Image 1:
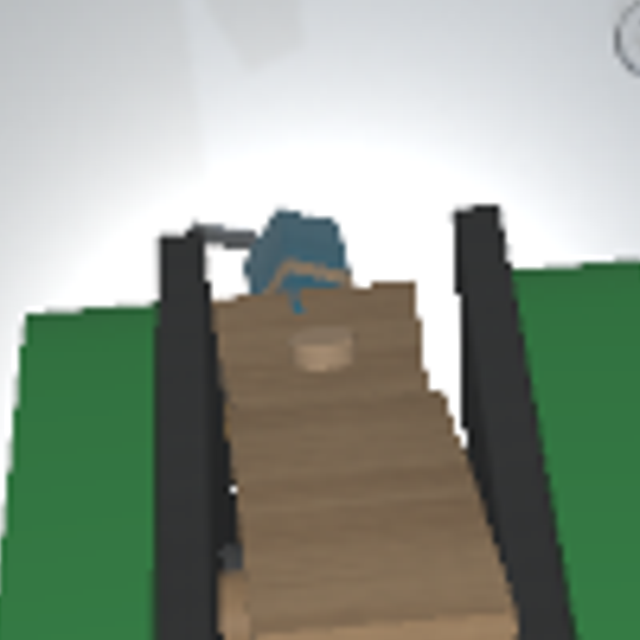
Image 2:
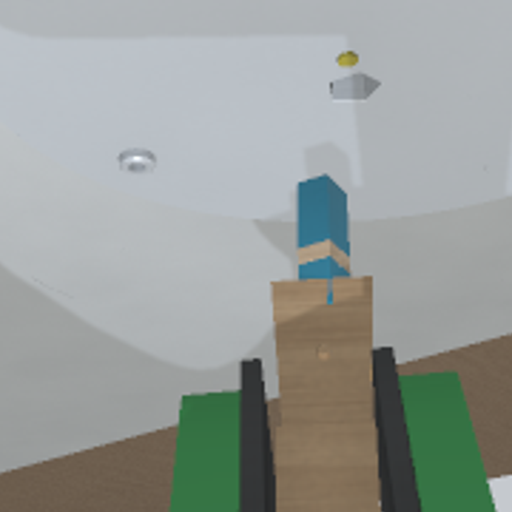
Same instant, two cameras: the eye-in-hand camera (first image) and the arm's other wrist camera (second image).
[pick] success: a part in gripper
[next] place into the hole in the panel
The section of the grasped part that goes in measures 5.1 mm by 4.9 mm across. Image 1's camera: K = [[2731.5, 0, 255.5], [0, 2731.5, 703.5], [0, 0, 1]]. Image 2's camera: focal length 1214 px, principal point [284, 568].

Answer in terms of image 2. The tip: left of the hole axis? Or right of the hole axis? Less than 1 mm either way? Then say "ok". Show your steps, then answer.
Tip at [319, 193], hole at [354, 88]
Gap along the axis ≈ 11.0 mm
Pushed straight in, it lands at [311, 90]
Its miss has a component of 42.3 px left
Scale that way ≈ 9.99 px/mm
Offset = 42.3 / 9.99 = 4.2 mm
So: left

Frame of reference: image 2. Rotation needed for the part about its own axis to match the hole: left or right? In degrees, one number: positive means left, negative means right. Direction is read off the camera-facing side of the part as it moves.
6

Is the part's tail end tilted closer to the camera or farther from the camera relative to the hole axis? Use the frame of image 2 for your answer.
closer

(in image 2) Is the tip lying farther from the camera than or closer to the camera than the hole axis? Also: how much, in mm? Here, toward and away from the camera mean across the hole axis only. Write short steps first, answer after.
Tip at [319, 193], hole at [354, 88]
Gap along the axis ≈ 11.0 mm
Pushed straight in, it lands at [311, 90]
Its miss has a component of 2.8 px closer to the camera
Scale that way ≈ 5.37 px/mm
Offset = 2.8 / 5.37 = 0.5 mm
So: 0.5 mm closer
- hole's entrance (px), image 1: [218, 271]
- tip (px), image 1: [296, 254]
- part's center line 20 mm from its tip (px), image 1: [323, 390]
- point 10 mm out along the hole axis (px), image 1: [210, 255]
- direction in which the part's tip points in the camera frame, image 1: [-0.04, -0.44, 0.90]
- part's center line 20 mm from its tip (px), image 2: [324, 350]
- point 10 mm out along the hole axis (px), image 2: [361, 181]
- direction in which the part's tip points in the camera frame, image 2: [-0.01, -0.87, 0.50]
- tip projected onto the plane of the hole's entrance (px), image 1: [298, 271]

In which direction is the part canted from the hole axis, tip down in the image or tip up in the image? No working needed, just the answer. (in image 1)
up

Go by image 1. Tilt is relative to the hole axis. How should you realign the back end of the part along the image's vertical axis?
Tilt it up
